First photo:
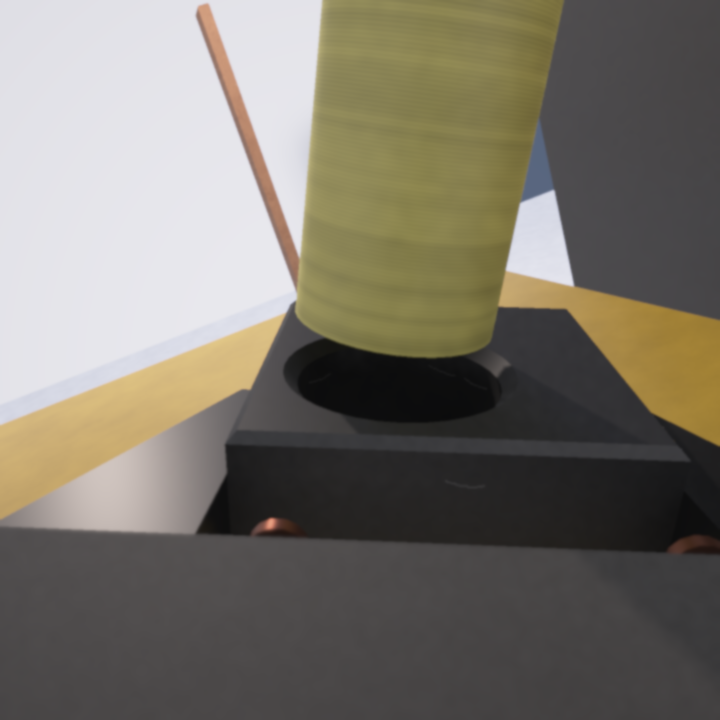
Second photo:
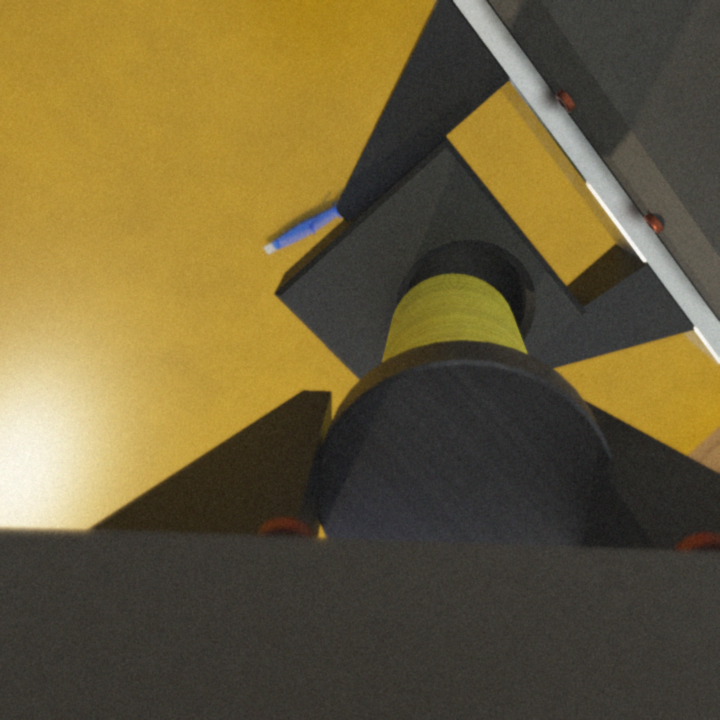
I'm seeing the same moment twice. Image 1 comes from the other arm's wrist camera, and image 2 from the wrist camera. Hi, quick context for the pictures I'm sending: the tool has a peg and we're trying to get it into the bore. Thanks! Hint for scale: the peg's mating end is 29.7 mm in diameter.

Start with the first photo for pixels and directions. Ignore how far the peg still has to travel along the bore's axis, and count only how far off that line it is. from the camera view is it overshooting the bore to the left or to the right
to the left
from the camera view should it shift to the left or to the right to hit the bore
to the right
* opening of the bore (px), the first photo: (399, 368)
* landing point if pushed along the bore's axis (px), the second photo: (450, 325)
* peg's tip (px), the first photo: (393, 318)
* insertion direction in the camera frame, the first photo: [-0.02, 0.92, 0.39]
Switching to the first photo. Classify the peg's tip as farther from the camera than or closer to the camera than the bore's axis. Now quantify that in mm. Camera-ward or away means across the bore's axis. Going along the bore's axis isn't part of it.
farther, 5.6 mm
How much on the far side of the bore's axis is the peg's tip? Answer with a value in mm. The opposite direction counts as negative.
5.6
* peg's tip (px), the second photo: (452, 334)
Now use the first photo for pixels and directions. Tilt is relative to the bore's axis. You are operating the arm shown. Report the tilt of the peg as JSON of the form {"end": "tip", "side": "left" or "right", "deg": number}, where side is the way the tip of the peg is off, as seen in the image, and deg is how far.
{"end": "tip", "side": "left", "deg": 6}
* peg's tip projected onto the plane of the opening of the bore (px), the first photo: (392, 354)
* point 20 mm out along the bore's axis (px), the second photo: (474, 340)
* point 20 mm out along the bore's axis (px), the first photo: (406, 231)
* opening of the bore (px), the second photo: (465, 308)
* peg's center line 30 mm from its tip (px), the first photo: (425, 105)
